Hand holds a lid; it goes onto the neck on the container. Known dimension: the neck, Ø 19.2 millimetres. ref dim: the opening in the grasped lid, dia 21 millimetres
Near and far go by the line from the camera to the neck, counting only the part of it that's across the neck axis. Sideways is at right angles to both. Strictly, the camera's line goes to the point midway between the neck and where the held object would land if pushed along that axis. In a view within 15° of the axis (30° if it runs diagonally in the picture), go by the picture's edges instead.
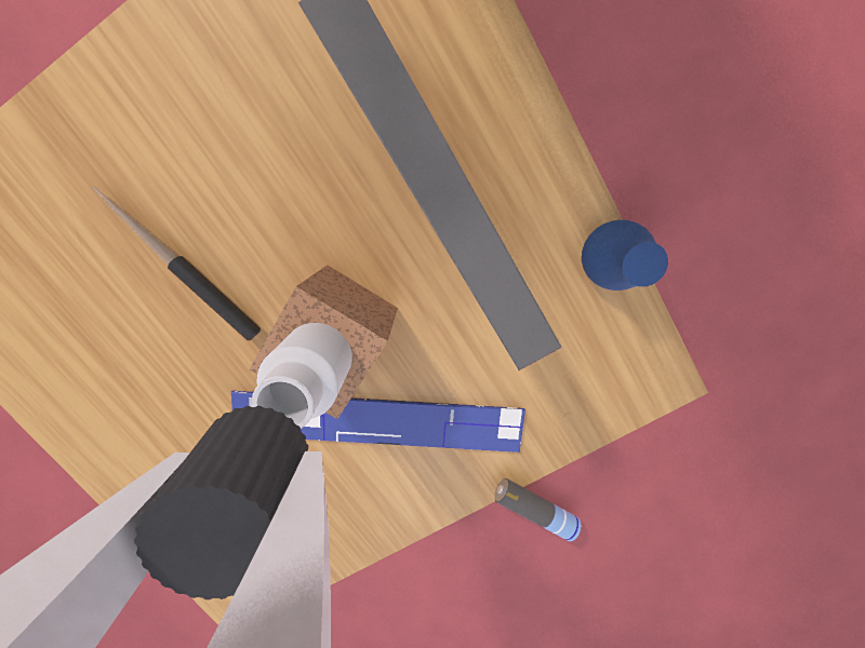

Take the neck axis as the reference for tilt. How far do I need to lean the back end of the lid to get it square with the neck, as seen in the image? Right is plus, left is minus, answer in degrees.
-4°

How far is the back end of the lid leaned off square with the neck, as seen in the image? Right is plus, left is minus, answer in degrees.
4°

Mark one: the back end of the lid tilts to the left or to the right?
right

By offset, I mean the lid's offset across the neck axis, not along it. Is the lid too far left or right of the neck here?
right

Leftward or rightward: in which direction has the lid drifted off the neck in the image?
Rightward

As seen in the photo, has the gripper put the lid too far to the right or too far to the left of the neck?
It has put it too far to the right.

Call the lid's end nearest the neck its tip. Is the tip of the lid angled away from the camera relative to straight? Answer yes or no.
yes

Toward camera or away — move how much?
1.5 mm toward the camera.
